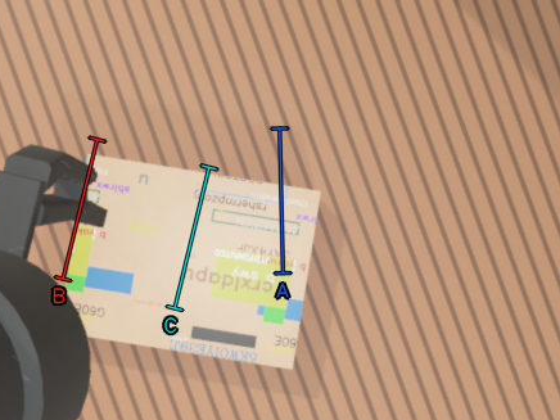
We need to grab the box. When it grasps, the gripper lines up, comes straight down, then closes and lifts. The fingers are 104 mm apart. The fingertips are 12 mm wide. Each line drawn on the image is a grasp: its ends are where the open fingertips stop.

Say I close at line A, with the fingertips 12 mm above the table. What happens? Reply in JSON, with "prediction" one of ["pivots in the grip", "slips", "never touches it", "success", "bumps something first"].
{"prediction": "bumps something first"}
